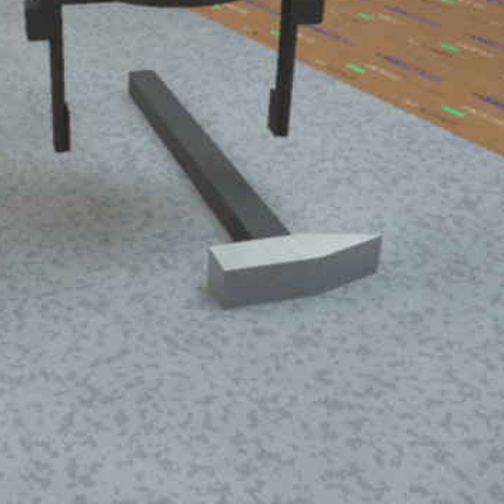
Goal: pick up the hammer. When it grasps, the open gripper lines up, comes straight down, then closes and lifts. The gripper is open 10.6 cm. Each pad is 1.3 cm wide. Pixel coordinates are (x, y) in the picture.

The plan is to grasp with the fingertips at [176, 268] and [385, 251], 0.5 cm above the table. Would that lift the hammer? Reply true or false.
true
